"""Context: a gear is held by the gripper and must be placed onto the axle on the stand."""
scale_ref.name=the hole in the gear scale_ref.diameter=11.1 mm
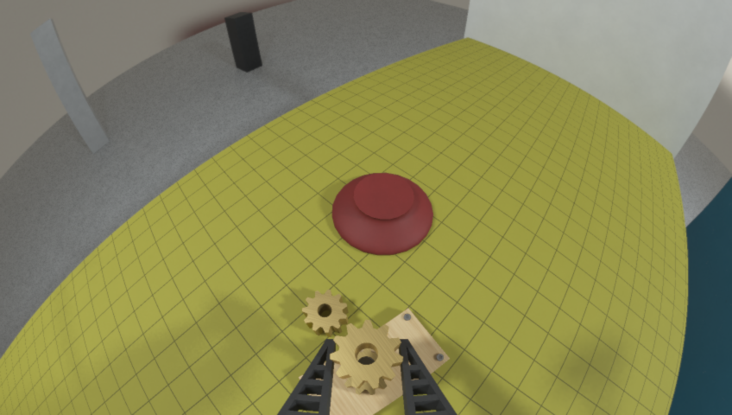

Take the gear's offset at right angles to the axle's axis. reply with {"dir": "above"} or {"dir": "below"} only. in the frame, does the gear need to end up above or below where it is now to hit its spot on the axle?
{"dir": "below"}

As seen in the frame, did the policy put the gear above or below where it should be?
Above

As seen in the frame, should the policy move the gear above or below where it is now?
Below
